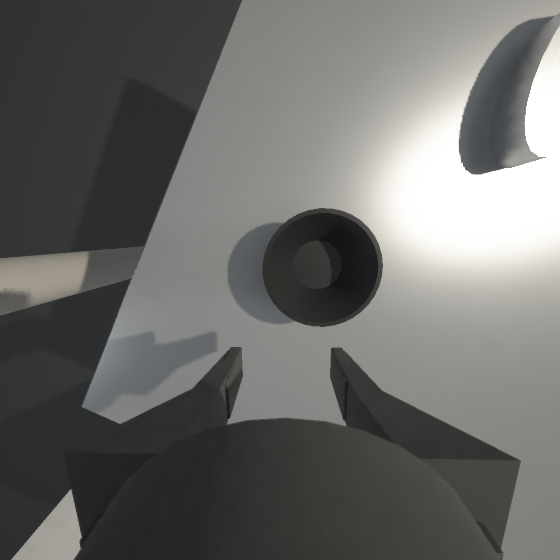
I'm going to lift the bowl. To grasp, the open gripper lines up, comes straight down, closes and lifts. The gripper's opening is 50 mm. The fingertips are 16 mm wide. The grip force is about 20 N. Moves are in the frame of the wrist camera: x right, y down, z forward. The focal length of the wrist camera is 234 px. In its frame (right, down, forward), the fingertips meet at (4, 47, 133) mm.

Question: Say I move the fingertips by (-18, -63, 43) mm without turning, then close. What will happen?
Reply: The fingers miss it, and close on air.

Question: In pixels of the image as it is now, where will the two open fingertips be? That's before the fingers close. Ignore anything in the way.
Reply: (228, 258) and (294, 258)

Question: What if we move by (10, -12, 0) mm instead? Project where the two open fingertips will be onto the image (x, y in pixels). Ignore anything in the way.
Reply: (259, 340) and (347, 341)

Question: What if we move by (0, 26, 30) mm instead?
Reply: (249, 384) and (321, 385)

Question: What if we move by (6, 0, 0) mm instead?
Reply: (252, 362) and (340, 363)
